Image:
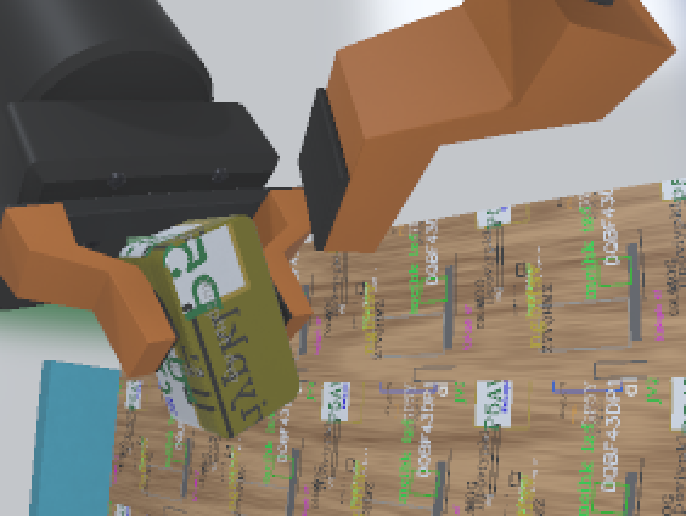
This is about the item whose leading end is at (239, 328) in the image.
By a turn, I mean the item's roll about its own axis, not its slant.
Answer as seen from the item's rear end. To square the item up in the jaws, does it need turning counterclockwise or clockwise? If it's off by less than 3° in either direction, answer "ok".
Counterclockwise
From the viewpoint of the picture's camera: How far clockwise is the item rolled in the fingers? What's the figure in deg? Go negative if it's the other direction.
-15
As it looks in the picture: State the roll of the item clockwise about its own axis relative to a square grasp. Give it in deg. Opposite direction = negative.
-15
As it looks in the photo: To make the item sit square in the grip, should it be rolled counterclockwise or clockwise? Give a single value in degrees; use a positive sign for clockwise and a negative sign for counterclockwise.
15
